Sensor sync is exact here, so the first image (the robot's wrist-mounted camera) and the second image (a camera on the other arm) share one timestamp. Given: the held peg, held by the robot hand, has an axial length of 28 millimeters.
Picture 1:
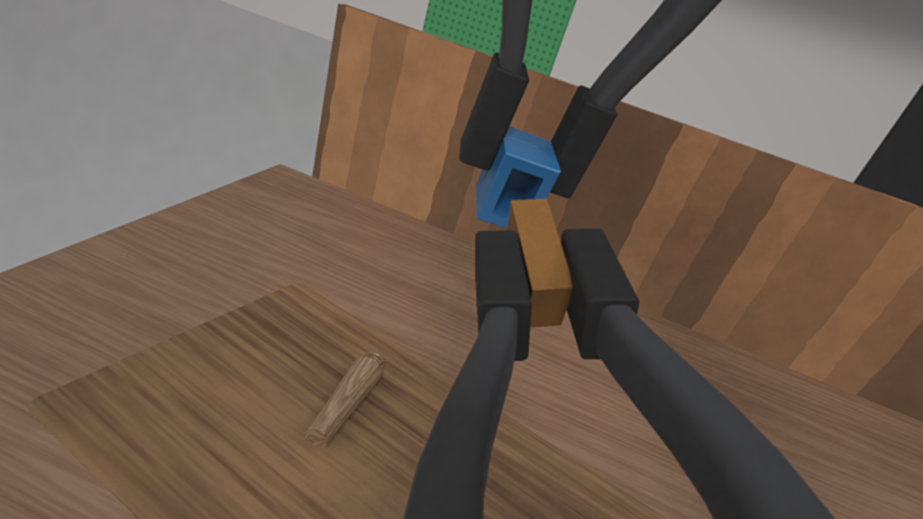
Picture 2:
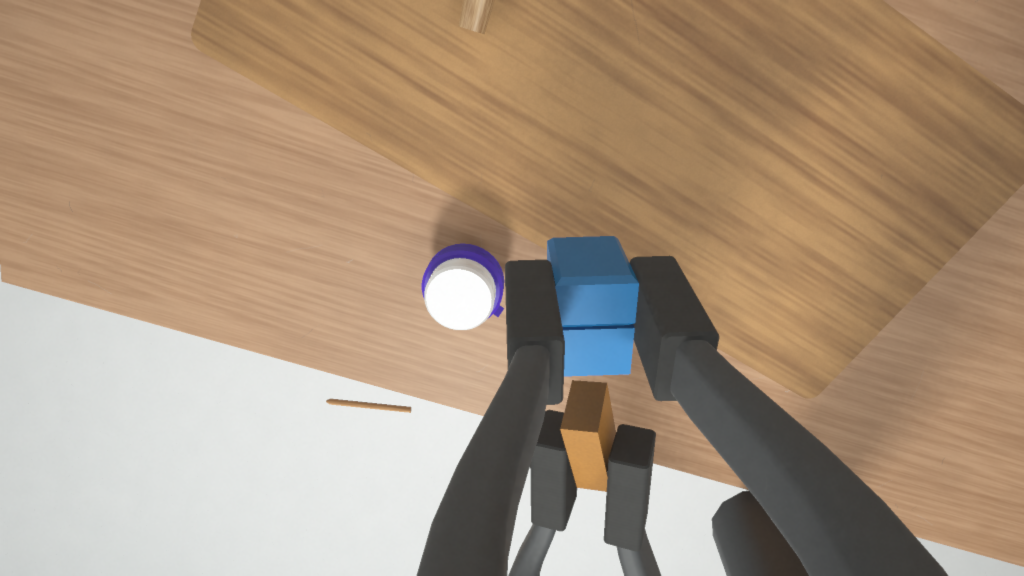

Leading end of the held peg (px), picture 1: (525, 220)
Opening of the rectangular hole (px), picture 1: (517, 196)
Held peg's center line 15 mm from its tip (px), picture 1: (536, 265)
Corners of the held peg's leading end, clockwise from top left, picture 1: (510, 200), (546, 198), (537, 239), (504, 241)
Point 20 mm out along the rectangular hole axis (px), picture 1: (523, 233)
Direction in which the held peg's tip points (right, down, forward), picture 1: [-0.11, -0.77, 0.63]
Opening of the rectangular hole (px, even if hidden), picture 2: (585, 347)
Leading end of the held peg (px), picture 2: (584, 405)
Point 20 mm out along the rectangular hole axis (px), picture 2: (582, 413)
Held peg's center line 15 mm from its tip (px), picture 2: (592, 439)
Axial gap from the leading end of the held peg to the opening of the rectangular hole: 16.0 mm
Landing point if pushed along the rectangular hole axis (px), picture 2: (587, 351)
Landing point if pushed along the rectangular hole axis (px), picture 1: (520, 192)

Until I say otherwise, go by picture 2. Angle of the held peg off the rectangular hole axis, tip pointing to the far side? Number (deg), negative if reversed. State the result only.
-14

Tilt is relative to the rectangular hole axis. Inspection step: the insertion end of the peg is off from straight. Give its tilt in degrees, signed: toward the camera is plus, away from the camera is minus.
14°

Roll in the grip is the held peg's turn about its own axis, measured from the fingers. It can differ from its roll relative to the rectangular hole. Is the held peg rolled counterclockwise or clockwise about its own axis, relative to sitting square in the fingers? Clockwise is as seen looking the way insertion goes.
Clockwise

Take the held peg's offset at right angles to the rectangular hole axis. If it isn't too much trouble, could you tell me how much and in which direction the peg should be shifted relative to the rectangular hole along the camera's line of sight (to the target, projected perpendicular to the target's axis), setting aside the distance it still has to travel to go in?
1.5 mm away from the camera

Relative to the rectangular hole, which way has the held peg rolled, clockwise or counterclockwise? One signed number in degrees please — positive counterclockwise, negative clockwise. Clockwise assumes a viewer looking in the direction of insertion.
18
